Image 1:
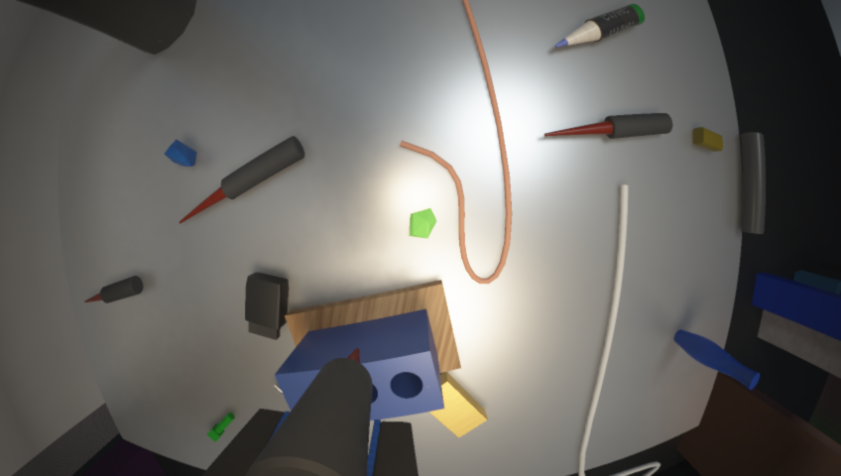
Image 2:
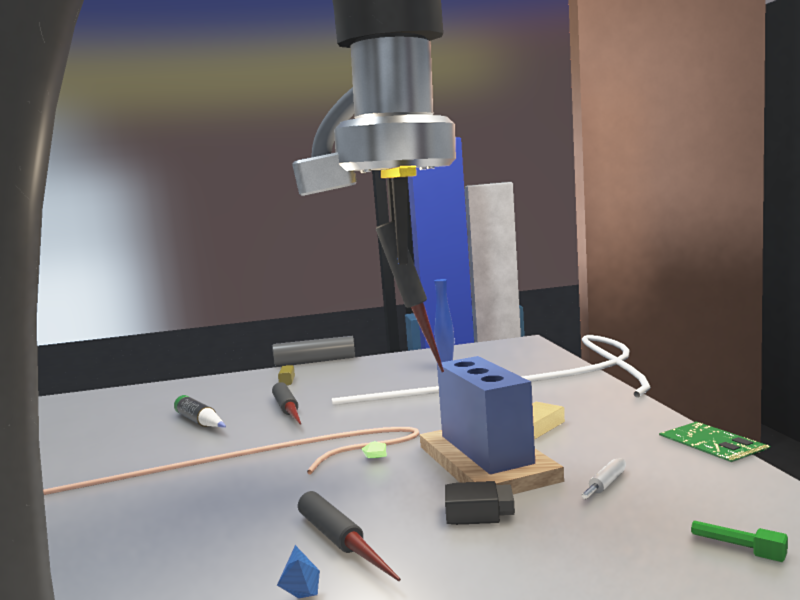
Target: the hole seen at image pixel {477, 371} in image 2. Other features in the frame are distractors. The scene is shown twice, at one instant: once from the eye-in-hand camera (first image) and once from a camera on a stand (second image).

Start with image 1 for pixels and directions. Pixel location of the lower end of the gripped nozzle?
(357, 350)
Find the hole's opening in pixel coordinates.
(362, 392)
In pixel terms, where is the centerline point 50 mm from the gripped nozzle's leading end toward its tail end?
(345, 381)
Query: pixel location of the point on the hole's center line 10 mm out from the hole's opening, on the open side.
(358, 404)
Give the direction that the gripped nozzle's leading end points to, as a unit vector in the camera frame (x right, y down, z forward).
[-0.12, 0.15, 0.98]
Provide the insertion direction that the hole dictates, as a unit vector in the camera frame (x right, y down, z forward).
[-0.01, -0.12, 0.99]
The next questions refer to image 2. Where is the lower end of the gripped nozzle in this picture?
(442, 372)
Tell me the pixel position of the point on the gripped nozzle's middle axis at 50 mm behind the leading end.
(417, 306)
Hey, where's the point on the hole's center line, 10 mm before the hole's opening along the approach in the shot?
(476, 357)
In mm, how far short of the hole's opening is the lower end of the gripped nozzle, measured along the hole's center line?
2.3 mm
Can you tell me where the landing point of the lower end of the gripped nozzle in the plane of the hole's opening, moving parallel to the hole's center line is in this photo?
(443, 375)
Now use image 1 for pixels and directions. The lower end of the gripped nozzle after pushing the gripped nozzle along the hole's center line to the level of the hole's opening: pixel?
(358, 347)
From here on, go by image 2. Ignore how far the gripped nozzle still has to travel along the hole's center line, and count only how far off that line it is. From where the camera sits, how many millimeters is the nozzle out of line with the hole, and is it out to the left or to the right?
24.8 mm, to the left
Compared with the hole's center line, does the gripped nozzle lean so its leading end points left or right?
Right
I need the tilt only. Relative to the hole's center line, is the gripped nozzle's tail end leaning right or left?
Left
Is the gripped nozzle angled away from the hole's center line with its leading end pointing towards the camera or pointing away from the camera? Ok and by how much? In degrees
Towards, 4 degrees
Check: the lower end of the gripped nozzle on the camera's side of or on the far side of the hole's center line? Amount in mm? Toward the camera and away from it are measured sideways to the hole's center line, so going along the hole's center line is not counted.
Camera's side, 4.8 mm
